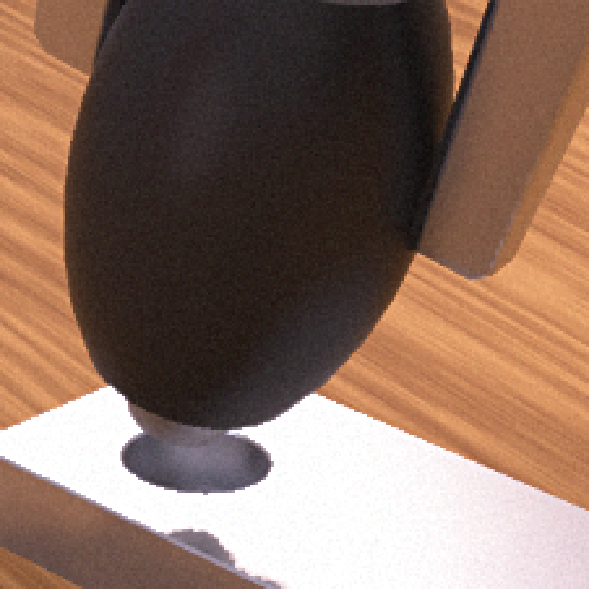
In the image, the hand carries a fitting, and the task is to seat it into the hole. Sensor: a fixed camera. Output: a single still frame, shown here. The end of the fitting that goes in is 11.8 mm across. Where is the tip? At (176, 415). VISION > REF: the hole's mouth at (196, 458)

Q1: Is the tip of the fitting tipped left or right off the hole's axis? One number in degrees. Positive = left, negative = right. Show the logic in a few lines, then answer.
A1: Tip at (176, 415)
30 mm back along its center line: (260, 141)
If it were straight, that would be at (194, 105)
The difference has a component of 67.7 px right
At about 11.85 px/mm, that's 67.7 / 11.85 = 5.7 mm
Its tail end leans asin(5.7 / 30) = 11° that way, so its tip points left
So: 11
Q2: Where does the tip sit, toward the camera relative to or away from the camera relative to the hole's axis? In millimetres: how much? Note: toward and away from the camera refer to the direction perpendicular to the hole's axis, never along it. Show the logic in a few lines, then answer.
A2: Tip at (176, 415), hole at (196, 458)
Gap along the axis ≈ 7.0 mm
Pushed straight in, it lands at (172, 484)
Its miss has a component of 27.2 px toward the camera
Scale that way ≈ 5.03 px/mm
Offset = 27.2 / 5.03 = 5.4 mm
So: Toward, 5.4 mm
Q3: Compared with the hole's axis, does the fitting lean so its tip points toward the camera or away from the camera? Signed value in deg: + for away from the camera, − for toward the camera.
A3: 10
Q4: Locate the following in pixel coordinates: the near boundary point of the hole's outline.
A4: (194, 492)
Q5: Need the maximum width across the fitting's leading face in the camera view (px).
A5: 100 px
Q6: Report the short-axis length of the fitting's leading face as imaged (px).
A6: 58 px
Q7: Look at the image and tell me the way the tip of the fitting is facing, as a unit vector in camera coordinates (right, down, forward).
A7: [-0.14, 0.80, 0.58]
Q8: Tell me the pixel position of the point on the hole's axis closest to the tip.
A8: (200, 390)
